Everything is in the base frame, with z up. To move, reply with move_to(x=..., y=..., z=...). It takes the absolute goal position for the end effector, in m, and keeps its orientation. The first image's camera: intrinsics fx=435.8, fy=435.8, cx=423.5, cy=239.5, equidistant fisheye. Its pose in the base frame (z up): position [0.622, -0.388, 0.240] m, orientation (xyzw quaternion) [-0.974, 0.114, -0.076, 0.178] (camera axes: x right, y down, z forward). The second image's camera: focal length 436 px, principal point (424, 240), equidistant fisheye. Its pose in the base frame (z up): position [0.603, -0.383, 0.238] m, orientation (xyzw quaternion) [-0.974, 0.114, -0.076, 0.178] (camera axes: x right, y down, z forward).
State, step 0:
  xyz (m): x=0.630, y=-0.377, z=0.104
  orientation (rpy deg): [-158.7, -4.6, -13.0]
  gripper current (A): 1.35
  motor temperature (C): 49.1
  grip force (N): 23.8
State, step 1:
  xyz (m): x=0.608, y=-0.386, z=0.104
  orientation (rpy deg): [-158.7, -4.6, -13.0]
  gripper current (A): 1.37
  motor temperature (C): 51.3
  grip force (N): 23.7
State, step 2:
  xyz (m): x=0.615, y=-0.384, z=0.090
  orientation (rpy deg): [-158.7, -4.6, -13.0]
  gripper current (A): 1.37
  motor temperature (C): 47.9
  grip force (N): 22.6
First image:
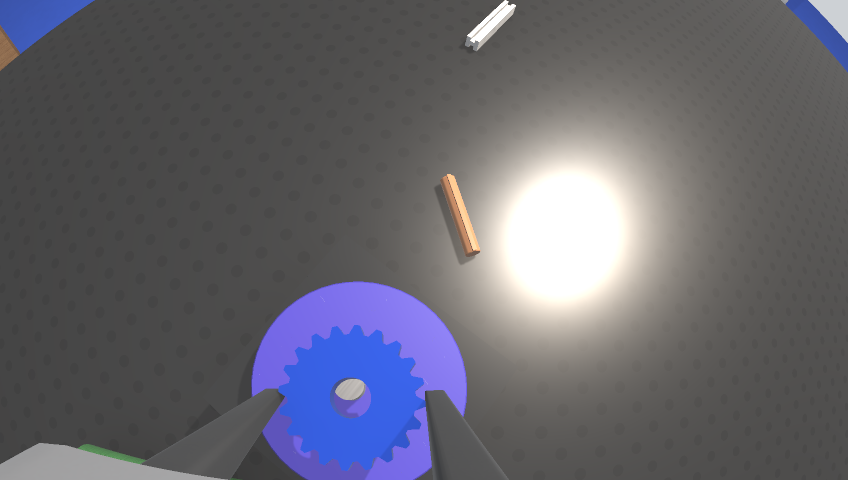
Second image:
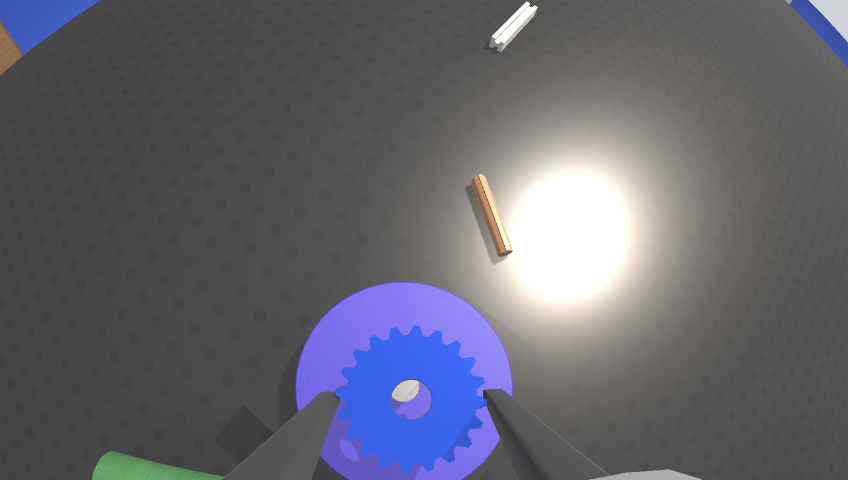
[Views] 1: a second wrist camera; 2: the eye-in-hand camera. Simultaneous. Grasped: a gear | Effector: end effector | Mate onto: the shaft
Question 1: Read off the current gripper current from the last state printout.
1.37 A
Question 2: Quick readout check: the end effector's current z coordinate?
0.090 m
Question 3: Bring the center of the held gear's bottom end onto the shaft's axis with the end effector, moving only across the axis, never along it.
move_to(x=0.614, y=-0.379, z=0.090)
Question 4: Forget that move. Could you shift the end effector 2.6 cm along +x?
move_to(x=0.641, y=-0.384, z=0.090)
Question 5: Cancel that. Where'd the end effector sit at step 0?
x=0.630, y=-0.377, z=0.104
